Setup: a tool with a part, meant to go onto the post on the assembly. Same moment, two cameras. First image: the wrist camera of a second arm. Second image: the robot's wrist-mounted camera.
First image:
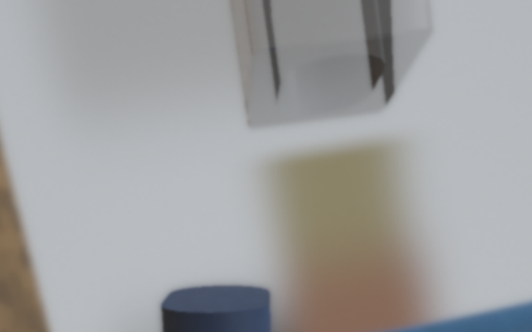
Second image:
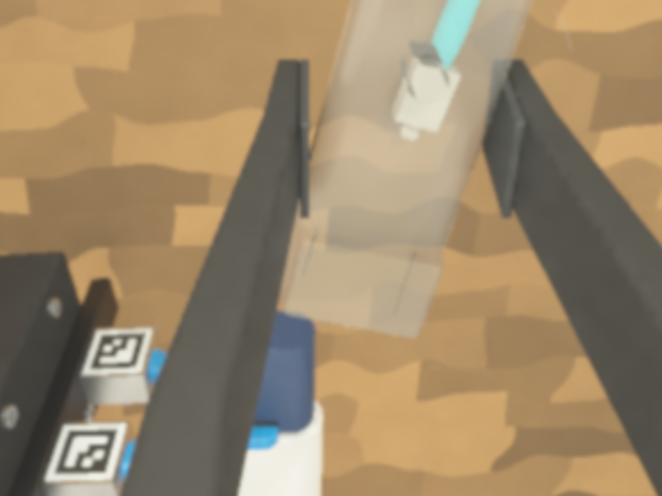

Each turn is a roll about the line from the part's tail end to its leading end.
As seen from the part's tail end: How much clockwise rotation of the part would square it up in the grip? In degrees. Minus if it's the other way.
+0.8
